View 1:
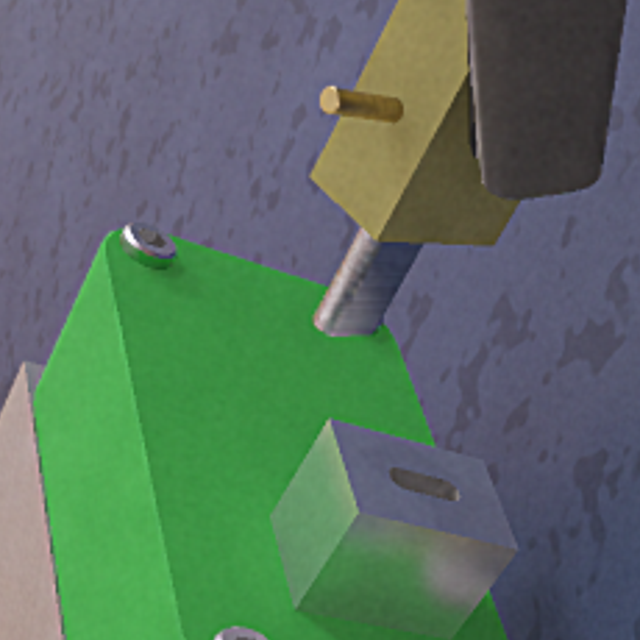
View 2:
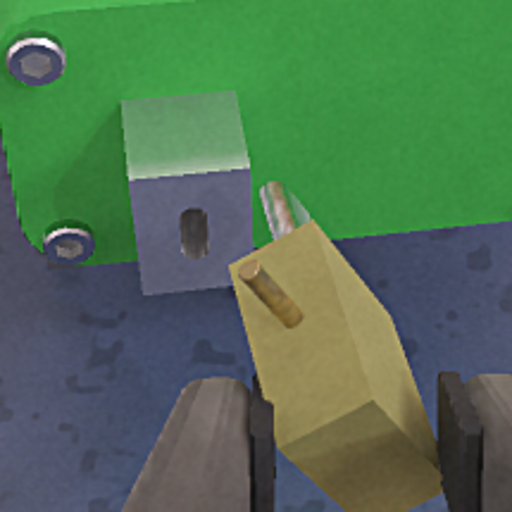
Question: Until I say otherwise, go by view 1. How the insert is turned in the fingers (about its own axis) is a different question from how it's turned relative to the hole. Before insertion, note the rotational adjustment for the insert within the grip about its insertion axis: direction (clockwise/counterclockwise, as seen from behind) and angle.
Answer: Clockwise, 27.9°
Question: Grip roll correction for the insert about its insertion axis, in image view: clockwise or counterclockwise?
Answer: clockwise
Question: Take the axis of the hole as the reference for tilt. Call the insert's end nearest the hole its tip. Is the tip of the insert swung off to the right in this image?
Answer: Yes.
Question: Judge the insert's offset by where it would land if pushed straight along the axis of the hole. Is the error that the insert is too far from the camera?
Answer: Yes
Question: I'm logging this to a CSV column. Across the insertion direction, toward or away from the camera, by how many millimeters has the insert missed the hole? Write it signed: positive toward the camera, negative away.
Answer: -1.6
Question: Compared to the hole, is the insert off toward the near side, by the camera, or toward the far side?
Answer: Toward the far side, 1.6 mm.
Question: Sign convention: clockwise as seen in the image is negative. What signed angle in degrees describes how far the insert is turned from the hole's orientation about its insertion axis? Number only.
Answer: 28.2
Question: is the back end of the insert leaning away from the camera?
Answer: yes
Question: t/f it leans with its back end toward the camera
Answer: false
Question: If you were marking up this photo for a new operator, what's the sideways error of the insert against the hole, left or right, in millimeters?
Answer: Left, 14.4 mm
